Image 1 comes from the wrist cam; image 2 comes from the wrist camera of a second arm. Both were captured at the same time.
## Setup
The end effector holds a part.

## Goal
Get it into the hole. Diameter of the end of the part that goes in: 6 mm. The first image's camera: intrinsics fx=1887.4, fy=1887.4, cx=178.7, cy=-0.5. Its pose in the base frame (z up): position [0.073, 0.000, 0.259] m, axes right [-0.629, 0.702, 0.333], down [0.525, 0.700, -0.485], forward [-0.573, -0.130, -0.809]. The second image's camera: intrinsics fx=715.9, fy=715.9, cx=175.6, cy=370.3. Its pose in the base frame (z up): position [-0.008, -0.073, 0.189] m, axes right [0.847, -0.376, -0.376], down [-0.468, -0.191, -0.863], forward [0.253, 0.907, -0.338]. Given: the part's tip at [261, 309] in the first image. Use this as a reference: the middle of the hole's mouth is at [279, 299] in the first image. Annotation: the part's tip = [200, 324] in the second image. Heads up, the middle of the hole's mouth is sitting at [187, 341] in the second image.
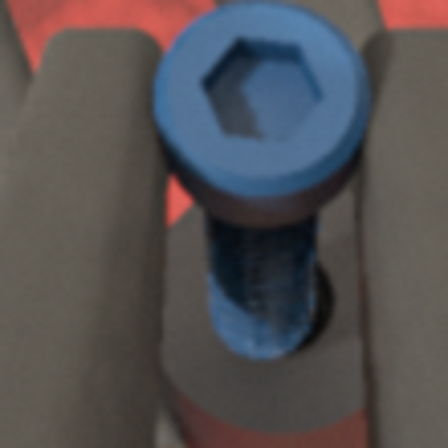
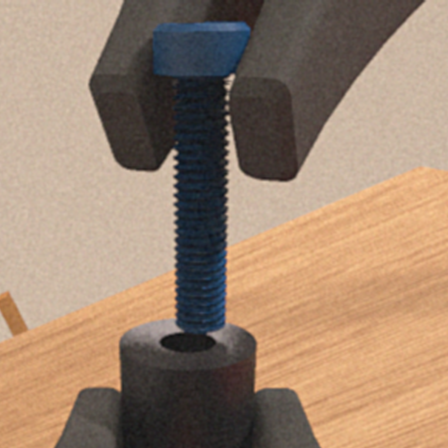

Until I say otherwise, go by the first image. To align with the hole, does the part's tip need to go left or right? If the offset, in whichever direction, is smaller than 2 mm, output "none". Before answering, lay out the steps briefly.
Tip at [261, 309], hole at [279, 299]
Gap along the axis ≈ 1.9 mm
Pushed straight in, it lands at [261, 318]
Its miss has a component of 17.4 px left
Scale that way ≈ 17.15 px/mm
Offset = 17.4 / 17.15 = 1.0 mm
Answer: none
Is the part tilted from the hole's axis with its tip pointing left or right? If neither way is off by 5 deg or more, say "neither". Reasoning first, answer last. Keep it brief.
Tip at [261, 309]
30 mm back along its center line: [261, 97]
If it were straight, that would be at [266, 117]
The difference has a component of 5.2 px left
At about 23.23 px/mm, that's 5.2 / 23.23 = 0.2 mm
Its back end leans asin(0.2 / 30) = 0° that way
Answer: neither
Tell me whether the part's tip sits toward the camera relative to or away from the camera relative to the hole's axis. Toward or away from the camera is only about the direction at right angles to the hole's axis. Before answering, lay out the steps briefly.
The first image: tip at [261, 309], hole at [279, 299]
The second image: tip at [200, 324], hole at [187, 341]
Let g be the gap along the axis, d the offset away from the first image's camera, and s the offset to the right in the first image
s ≈ -1.0 mm
In the first image it looks -0.7 mm out along the axis: 0.28 g + 0.96 d + 0.02 s = -0.7
In the second image it looks 2.0 mm out along the axis: 0.93 g - 0.34 d + 0.16 s = 2.0
Solving: g = 1.9 mm, d = -1.3 mm
Answer: toward
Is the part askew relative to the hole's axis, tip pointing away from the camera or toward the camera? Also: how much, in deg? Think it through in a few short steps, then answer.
Tip at [261, 309]
30 mm back along its center line: [261, 97]
If it were straight, that would be at [266, 117]
The difference has a component of 20.7 px away from the camera
At about 21.58 px/mm, that's 20.7 / 21.58 = 1.0 mm
Its back end leans asin(1.0 / 30) = 2° that way, so its tip points toward the camera
Answer: 2 deg toward
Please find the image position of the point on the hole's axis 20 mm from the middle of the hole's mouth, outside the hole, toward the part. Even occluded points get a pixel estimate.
[285, 184]
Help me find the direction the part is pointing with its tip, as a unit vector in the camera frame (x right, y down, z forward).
[0.04, 0.45, 0.89]
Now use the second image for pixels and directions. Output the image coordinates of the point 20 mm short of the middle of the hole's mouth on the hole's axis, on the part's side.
[188, 161]
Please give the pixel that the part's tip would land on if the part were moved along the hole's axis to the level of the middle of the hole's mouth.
[200, 339]
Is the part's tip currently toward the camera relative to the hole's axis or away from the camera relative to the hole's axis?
away
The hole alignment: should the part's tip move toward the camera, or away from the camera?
toward
